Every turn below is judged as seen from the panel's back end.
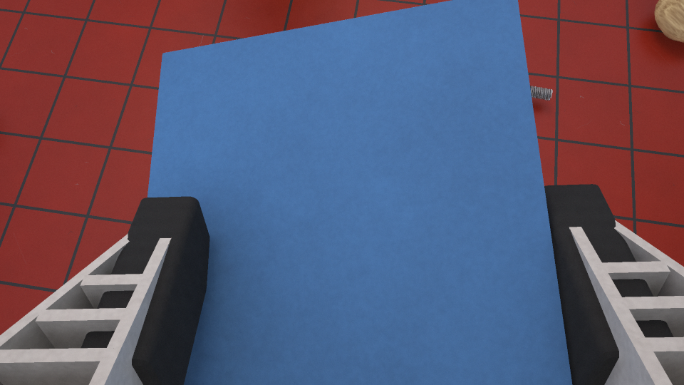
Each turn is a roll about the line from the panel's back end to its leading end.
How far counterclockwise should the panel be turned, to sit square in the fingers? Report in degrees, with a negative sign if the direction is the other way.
-12
